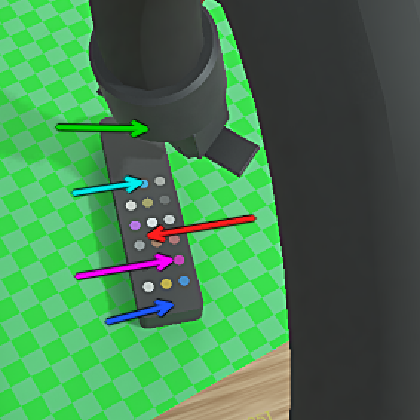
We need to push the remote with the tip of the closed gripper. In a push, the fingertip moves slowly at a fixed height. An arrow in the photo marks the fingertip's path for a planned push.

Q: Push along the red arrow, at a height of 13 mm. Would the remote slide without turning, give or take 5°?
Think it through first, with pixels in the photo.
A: The push goes from (252, 218) to (150, 235).
In the photo, it goes mostly left.
The center of mass is at (148, 214).
The push's line passes below the center of mass.
Pushing left, below the center of mass, turns it clockwise.
Answer: No
